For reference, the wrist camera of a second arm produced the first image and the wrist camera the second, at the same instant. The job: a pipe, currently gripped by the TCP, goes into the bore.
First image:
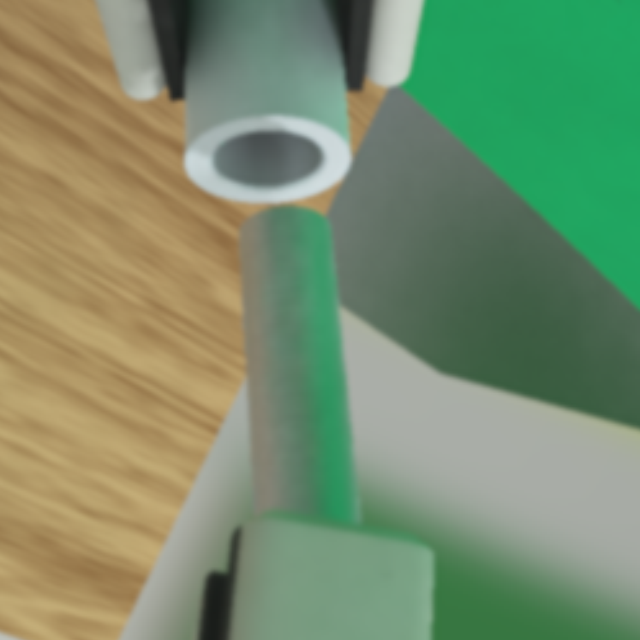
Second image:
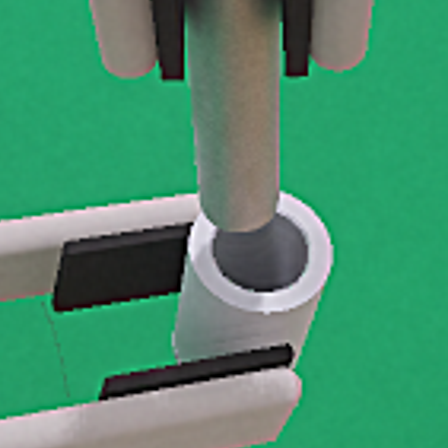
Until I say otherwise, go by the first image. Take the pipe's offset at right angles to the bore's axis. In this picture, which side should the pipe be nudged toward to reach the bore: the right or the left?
It should be nudged toward the left.
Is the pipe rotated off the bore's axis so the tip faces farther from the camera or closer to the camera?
Farther
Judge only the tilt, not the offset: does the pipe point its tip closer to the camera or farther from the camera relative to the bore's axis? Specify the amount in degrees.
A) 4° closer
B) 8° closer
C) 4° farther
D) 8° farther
D
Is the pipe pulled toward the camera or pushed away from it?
pulled
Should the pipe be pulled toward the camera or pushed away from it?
pushed
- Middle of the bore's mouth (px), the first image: (267, 162)
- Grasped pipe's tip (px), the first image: (284, 233)
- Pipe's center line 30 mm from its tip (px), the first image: (305, 493)
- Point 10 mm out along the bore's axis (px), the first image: (270, 239)
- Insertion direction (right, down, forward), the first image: [-0.04, -0.94, 0.34]
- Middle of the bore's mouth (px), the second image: (261, 248)
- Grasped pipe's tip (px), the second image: (239, 198)
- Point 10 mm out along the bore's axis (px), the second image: (271, 208)
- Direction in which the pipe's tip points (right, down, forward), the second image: [0.02, 0.42, 0.91]
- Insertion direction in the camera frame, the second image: [-0.12, 0.43, 0.90]
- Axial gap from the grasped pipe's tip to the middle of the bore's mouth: 11.4 mm
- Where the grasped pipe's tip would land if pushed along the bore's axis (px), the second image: (228, 244)
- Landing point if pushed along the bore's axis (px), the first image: (281, 143)
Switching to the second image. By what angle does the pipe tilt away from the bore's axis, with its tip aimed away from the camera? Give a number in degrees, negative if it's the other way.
2
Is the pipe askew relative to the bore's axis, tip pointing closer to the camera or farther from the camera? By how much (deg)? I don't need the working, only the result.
Farther, 2°
